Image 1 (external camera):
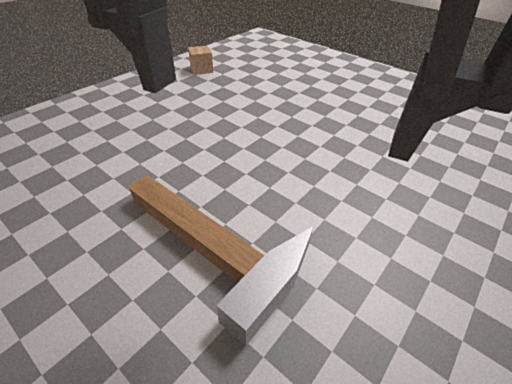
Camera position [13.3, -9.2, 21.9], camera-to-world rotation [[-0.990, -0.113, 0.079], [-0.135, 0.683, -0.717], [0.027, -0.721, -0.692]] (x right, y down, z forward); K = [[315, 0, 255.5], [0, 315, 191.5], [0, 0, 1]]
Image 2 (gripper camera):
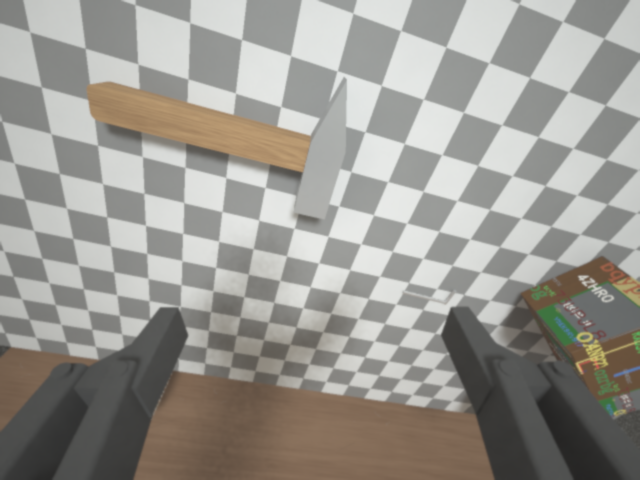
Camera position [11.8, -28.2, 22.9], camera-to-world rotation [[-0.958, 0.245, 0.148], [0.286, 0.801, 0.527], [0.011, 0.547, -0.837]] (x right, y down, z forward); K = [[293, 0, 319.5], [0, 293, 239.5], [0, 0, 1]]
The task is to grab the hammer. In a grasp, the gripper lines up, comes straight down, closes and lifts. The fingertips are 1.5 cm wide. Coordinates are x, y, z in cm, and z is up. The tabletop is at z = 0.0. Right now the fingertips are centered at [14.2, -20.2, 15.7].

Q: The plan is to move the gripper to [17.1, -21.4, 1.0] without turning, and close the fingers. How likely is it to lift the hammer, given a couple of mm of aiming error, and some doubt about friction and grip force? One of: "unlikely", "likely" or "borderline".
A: borderline

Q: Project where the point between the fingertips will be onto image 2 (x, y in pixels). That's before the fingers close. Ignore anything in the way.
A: [276, 171]

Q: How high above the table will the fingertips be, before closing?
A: 1.0 cm

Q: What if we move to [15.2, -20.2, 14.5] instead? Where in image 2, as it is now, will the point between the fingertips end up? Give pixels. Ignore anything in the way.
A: [293, 303]

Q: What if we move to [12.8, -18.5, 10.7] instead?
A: [351, 264]

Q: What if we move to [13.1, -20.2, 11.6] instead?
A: [339, 250]

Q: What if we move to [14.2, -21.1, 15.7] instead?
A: [308, 306]

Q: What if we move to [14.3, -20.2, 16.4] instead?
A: [313, 340]

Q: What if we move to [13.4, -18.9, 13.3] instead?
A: [341, 297]

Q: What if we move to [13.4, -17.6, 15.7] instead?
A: [354, 359]

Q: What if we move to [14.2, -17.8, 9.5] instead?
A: [328, 267]
